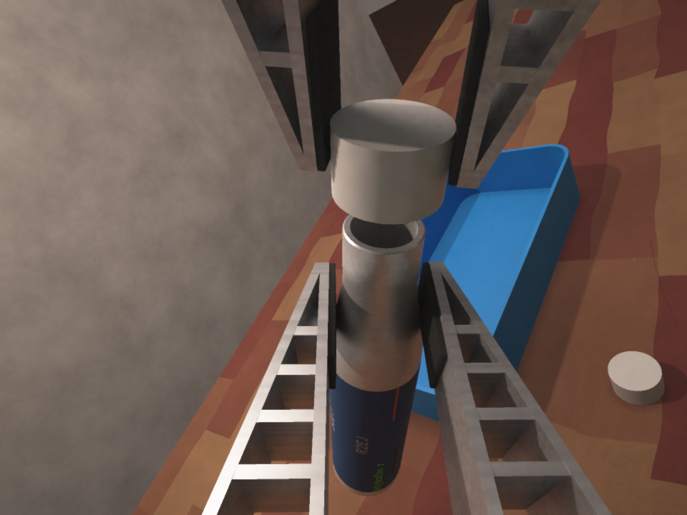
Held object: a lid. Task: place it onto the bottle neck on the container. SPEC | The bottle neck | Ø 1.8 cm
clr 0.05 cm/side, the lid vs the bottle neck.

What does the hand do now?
It's lined up and straight, so push it straight on.
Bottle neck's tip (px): (383, 226)
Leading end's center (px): (387, 192)
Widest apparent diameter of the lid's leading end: 111 px
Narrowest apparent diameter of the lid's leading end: 60 px
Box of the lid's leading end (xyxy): [332, 165, 443, 225]
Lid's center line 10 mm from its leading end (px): (390, 146)
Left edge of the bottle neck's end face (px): (342, 223)
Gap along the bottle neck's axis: 9.0 mm
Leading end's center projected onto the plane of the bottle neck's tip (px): (384, 227)
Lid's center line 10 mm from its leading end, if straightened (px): (390, 146)
